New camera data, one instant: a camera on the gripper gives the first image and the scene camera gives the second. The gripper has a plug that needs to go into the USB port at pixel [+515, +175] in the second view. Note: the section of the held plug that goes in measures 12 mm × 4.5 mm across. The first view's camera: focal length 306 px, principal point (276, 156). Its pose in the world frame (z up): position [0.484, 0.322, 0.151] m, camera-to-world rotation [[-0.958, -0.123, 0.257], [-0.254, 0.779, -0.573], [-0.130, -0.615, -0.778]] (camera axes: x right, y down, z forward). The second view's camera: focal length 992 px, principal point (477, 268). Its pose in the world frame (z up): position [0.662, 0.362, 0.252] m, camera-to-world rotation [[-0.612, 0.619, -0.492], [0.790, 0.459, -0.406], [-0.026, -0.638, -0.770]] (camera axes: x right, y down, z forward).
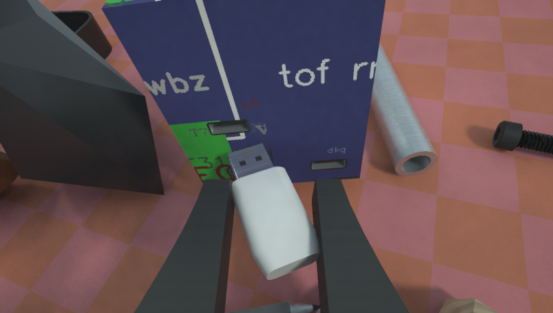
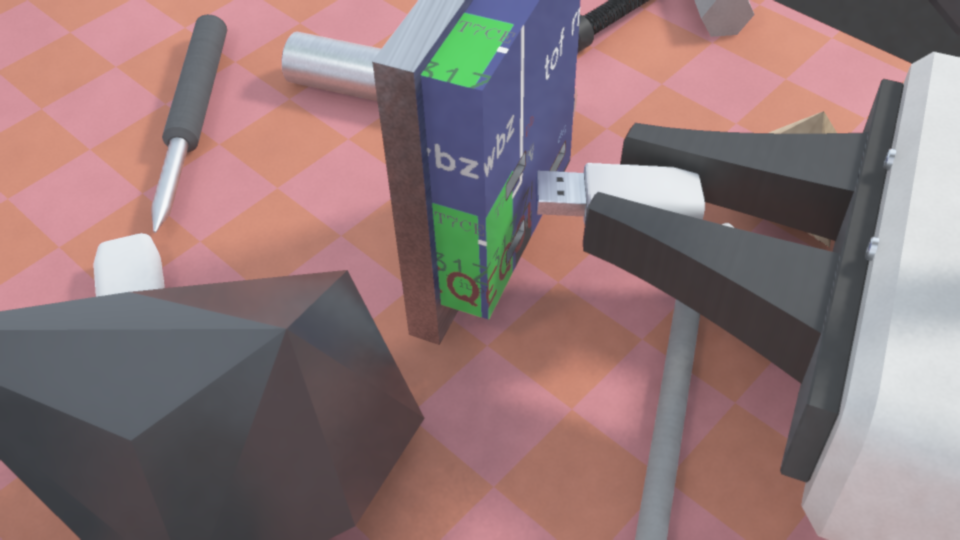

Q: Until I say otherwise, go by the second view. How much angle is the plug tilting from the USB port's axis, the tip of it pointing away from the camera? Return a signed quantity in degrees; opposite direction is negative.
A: -18
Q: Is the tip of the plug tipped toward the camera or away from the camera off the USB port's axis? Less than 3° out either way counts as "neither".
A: Toward
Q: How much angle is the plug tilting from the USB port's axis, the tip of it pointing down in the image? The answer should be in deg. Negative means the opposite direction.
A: 13
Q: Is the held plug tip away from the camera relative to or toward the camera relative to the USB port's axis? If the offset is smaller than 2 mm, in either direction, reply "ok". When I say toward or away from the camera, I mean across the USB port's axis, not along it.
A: Away
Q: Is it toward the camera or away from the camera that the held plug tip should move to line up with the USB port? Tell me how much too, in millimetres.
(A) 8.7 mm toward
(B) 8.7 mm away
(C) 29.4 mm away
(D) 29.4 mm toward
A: A
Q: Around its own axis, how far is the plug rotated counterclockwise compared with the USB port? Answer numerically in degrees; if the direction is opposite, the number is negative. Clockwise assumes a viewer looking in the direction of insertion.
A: -7
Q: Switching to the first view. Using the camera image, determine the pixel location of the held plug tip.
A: (245, 151)
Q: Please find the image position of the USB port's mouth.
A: (228, 127)
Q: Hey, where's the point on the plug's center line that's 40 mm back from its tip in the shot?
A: (293, 265)
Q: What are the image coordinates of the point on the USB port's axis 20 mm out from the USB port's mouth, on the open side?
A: (221, 179)
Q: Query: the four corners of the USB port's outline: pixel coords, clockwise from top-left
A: (208, 124), (246, 120), (249, 130), (212, 134)
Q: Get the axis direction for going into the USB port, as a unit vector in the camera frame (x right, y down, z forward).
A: [0.00, -0.78, 0.62]
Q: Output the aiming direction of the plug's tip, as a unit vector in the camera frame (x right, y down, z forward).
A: [-0.37, -0.74, 0.56]
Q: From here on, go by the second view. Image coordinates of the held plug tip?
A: (536, 192)
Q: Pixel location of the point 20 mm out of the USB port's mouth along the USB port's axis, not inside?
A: (595, 197)
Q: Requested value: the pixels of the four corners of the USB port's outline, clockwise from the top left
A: (525, 151), (524, 165), (506, 199), (506, 185)
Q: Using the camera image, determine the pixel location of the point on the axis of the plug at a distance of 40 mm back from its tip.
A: (696, 200)
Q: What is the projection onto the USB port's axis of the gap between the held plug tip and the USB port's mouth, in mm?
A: 4.0 mm
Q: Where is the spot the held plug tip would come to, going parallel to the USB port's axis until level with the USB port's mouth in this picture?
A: (521, 187)
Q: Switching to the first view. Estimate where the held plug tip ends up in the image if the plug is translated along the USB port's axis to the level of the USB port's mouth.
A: (246, 142)
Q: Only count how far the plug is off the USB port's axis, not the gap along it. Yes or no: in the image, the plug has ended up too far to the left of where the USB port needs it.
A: No
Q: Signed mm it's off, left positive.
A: -6.2 mm
